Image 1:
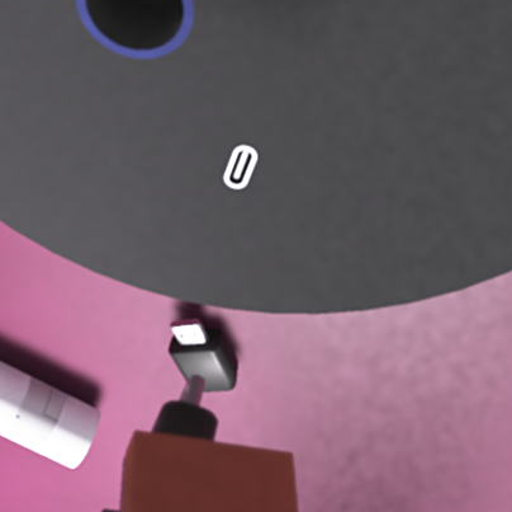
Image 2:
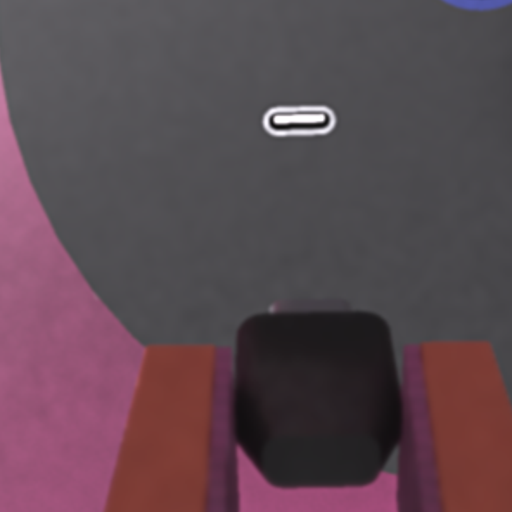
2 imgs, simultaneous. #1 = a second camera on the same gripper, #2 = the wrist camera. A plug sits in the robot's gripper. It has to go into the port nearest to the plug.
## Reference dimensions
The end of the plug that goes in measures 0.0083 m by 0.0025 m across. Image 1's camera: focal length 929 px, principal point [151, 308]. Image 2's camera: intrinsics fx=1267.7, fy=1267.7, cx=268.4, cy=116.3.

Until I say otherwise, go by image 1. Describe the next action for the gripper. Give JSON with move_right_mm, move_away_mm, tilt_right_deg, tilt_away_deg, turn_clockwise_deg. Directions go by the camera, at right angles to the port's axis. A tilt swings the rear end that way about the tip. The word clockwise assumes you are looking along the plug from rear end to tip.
{"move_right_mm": -1.3, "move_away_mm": -0.2, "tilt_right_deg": 0, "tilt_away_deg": 0, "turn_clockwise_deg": -1}
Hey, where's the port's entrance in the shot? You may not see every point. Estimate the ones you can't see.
[240, 167]
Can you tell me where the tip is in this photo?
[192, 389]
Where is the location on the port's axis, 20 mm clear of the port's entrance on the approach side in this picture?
[219, 247]
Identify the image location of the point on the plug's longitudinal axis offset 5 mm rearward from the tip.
[185, 418]
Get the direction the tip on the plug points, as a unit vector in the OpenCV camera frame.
[0.23, -0.74, 0.63]
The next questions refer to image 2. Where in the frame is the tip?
[311, 308]
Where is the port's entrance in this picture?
[299, 120]
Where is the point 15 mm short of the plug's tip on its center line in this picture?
[316, 391]
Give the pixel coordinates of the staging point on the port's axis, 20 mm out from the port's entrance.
[303, 181]
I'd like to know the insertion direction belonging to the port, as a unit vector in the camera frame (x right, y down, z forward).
[0.00, -0.37, 0.93]
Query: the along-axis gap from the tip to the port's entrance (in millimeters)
48.5
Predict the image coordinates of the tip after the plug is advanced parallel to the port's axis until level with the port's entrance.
[299, 129]
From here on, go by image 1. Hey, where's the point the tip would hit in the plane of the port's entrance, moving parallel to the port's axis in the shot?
[247, 170]
